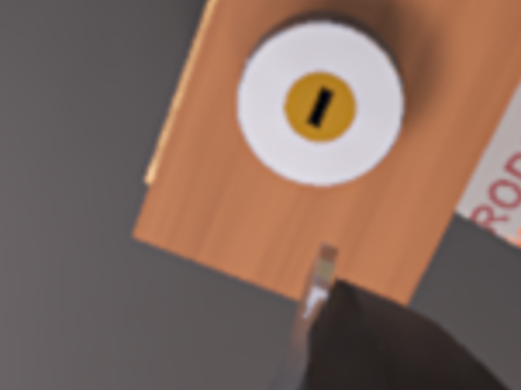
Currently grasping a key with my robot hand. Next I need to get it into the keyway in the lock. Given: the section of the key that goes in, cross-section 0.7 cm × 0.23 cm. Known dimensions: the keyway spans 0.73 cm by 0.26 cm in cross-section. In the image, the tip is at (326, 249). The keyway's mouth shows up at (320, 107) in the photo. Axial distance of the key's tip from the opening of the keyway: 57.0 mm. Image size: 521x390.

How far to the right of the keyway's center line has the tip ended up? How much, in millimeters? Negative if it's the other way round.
+3.3
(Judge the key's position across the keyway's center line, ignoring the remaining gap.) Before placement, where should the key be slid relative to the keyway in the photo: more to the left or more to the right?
It should be slid more to the left.
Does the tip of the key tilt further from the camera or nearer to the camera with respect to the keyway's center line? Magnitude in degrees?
3.4 deg nearer
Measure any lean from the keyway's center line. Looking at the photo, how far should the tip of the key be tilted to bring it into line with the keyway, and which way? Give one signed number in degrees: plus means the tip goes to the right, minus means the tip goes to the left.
-4.2°
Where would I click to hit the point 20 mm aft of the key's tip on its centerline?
(307, 326)
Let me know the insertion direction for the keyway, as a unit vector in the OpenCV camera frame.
[0.05, -0.58, 0.82]
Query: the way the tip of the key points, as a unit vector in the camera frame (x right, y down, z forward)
[0.13, -0.61, 0.78]
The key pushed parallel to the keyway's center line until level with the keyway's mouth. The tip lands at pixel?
(339, 106)
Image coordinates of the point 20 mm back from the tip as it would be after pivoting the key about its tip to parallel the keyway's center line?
(320, 319)
